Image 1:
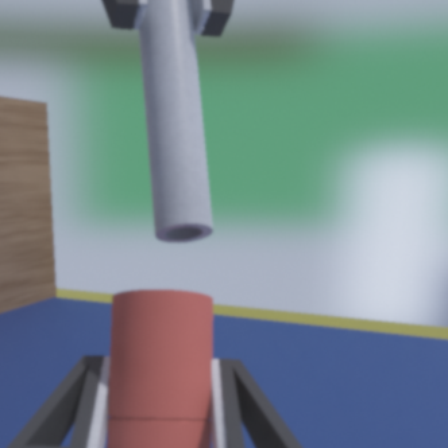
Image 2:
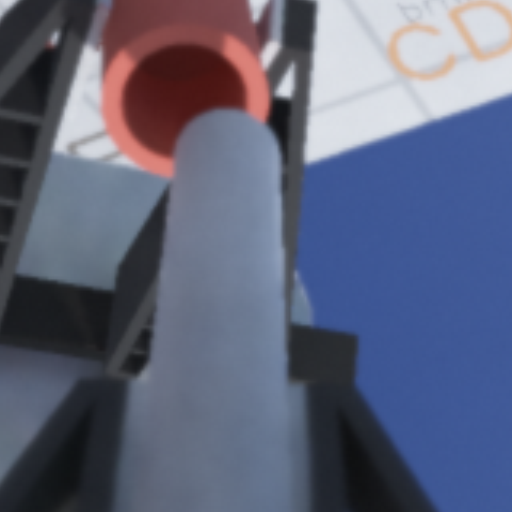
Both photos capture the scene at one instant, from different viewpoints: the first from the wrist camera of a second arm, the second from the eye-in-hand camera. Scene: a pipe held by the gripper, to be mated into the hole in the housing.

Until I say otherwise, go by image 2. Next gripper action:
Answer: Tilt the pipe's tail end 4.5 degrees right and 5.0 degrees to the far side, pivoting on its leading end. Move the pipe 2.7 mm left. Then guide it straight in.
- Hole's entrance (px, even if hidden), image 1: (162, 298)
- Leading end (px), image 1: (183, 233)
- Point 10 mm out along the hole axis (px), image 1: (164, 224)
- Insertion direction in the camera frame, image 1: [-0.02, 0.99, -0.11]
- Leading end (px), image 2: (226, 158)
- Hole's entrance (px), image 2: (184, 103)
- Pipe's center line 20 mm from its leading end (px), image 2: (221, 292)
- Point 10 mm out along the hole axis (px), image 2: (190, 165)
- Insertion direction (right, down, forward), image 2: [-0.07, -0.59, 0.80]
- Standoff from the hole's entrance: 9.0 mm
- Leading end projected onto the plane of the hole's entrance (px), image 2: (219, 102)
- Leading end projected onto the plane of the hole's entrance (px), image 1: (182, 300)
